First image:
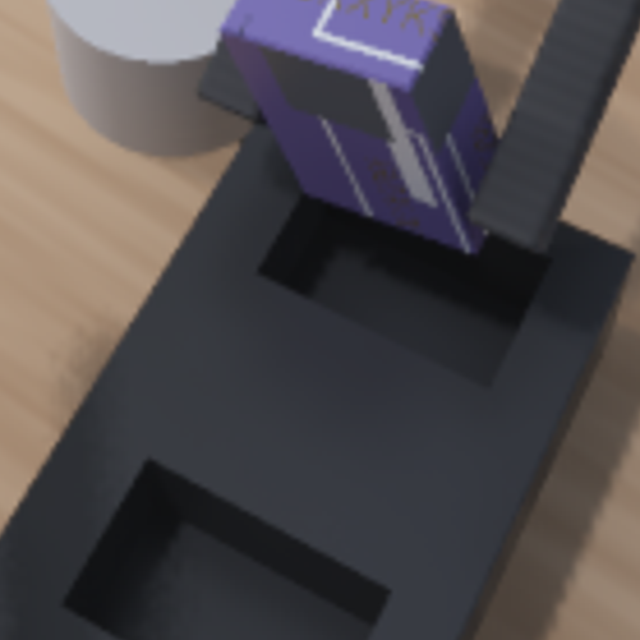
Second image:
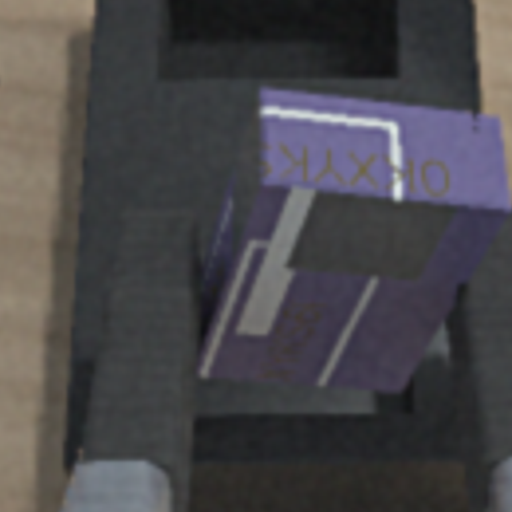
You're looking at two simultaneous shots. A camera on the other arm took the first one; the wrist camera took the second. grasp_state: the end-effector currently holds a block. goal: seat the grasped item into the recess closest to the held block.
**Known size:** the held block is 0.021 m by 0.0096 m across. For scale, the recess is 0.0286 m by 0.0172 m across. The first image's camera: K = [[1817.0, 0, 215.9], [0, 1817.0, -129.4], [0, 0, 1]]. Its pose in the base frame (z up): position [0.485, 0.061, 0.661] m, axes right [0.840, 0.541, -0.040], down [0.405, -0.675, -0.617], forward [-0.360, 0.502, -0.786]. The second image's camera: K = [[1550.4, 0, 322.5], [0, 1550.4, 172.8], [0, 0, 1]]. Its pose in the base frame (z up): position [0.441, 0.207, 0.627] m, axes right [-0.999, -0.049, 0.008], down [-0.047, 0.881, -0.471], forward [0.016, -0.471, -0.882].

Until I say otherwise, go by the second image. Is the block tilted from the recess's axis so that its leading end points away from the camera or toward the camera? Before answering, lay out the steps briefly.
Leading end at (296, 343)
30 mm back along its center line: (372, 177)
If it were straight, that would be at (293, 208)
The difference has a component of 33.3 px away from the camera
At about 10.53 px/mm, that's 33.3 / 10.53 = 3.2 mm
Its top leans asin(3.2 / 30) = 6° that way, so its leading end points toward the camera
Final answer: Toward

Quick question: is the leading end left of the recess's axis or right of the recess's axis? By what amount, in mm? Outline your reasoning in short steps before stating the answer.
Leading end at (296, 343), recess at (278, 337)
Gap along the axis ≈ 9.4 mm
Pushed straight in, it lands at (297, 376)
Its miss has a component of 17.6 px right
Scale that way ≈ 9.38 px/mm
Offset = 17.6 / 9.38 = 1.9 mm
Final answer: Right, 1.9 mm

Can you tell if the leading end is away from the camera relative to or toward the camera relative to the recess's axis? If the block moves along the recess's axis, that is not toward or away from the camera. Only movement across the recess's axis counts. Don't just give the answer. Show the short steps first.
The second image: leading end at (296, 343), recess at (278, 337)
The first image: leading end at (408, 187), recess at (403, 266)
Let g be the gap along the axis, d the offset away from the second image's camera, and s the offset to the right in the second image
s ≈ 1.9 mm
In the second image it looks -0.7 mm out along the axis: 0.38 g + 0.93 d - 0.01 s = -0.7
In the first image it looks 8.5 mm out along the axis: 0.44 g - 0.85 d + 0.29 s = 8.5
Solving: g = 9.3 mm, d = -4.5 mm
Final answer: Toward

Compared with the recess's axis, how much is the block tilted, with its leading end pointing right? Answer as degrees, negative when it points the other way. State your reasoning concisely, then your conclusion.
Leading end at (296, 343)
30 mm back along its center line: (372, 177)
If it were straight, that would be at (293, 208)
The difference has a component of 80.4 px right
At about 11.84 px/mm, that's 80.4 / 11.84 = 6.8 mm
Its top leans asin(6.8 / 30) = 13° that way, so its leading end points left
Final answer: -13
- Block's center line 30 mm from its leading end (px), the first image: (344, 43)
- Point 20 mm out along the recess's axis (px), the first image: (411, 180)
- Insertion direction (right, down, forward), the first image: [0.04, 0.62, 0.79]
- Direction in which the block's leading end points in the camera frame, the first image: [0.29, 0.60, 0.75]
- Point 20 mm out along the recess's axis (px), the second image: (274, 258)
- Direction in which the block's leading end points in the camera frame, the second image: [-0.23, 0.56, 0.80]
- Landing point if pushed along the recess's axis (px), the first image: (404, 227)
